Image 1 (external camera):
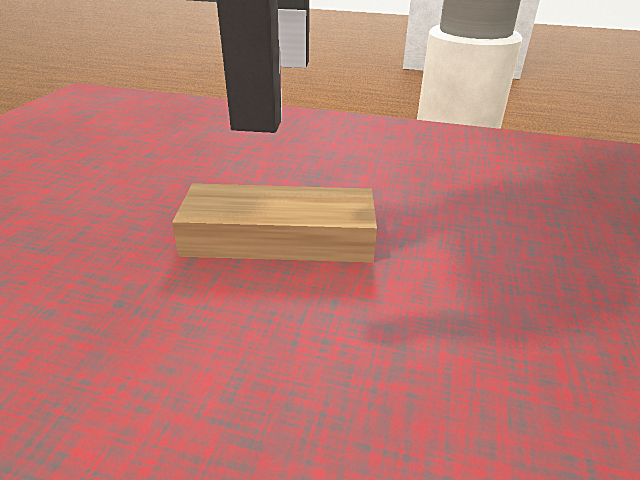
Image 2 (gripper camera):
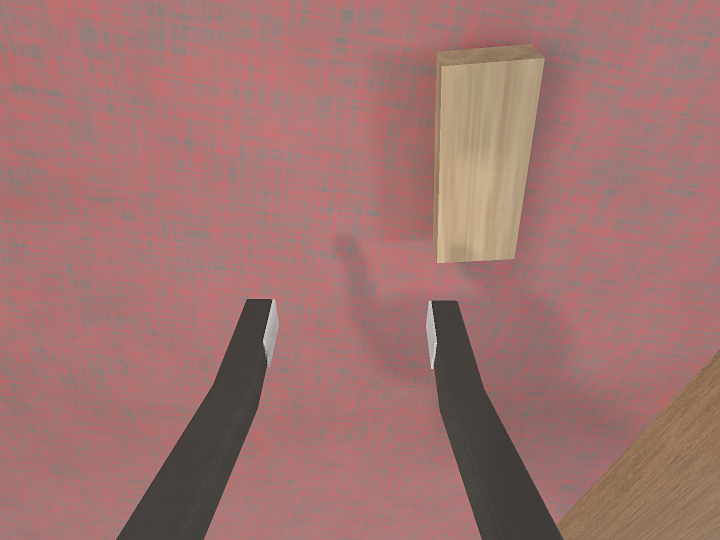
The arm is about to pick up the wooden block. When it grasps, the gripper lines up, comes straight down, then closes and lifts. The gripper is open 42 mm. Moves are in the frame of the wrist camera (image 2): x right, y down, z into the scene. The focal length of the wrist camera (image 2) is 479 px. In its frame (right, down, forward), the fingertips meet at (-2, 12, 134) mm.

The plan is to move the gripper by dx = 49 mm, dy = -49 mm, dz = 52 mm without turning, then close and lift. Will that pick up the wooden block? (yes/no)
yes

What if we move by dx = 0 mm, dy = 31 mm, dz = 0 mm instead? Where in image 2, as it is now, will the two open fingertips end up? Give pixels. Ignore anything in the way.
(277, 423) and (427, 425)

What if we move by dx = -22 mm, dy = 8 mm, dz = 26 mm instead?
(223, 329) and (349, 330)

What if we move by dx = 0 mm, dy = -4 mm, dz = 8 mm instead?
(281, 294) and (423, 295)

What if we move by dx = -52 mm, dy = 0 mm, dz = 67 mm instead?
(181, 297) and (280, 298)

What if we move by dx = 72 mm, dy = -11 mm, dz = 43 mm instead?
(491, 272) and (606, 273)

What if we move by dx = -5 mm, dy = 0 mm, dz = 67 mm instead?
(292, 298) and (392, 298)

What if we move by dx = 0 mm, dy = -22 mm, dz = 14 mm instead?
(284, 237) and (421, 238)

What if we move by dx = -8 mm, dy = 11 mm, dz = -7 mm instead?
(242, 355) and (401, 357)
